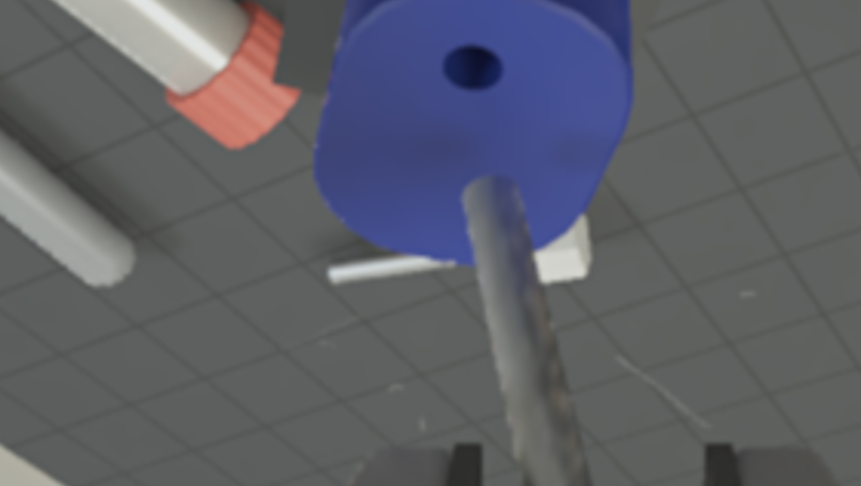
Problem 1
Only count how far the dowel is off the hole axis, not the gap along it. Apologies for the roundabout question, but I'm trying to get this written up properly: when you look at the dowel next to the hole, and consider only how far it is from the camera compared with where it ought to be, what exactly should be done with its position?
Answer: Move it closer to the camera
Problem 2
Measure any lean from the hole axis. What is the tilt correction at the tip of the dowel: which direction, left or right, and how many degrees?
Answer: Right, 12.7°
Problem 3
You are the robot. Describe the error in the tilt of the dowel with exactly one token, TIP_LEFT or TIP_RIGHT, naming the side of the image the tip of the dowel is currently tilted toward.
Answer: TIP_LEFT
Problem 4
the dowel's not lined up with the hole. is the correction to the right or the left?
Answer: to the left
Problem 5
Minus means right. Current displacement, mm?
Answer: -2 mm
